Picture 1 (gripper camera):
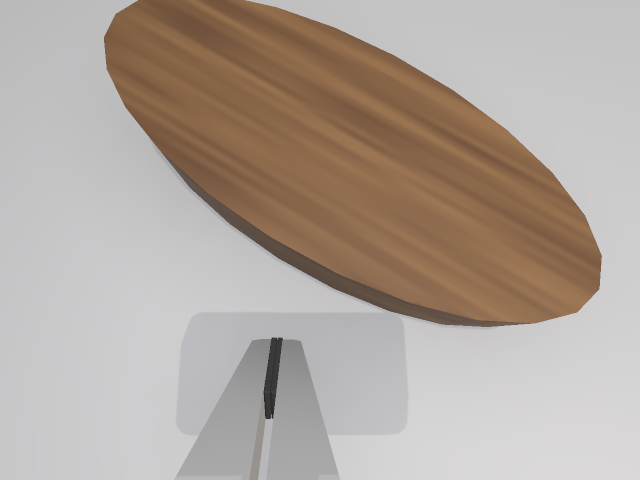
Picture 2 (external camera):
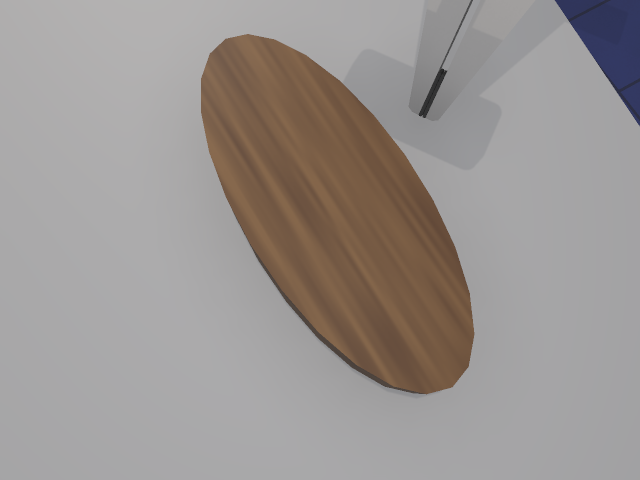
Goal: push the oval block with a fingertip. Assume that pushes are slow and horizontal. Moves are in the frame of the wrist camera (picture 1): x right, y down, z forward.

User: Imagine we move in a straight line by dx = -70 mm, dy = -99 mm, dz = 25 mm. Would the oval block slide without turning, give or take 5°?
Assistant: Yes.

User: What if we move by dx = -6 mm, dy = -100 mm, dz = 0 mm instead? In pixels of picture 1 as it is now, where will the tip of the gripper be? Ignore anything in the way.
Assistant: (256, 14)

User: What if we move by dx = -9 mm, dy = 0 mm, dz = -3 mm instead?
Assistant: (245, 353)
